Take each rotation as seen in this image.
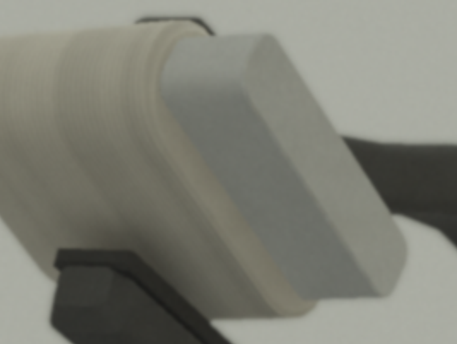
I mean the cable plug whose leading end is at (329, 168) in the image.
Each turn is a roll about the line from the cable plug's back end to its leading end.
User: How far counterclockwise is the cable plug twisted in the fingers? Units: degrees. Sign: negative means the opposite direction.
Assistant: -15
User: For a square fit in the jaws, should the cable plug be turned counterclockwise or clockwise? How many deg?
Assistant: counterclockwise, 15°
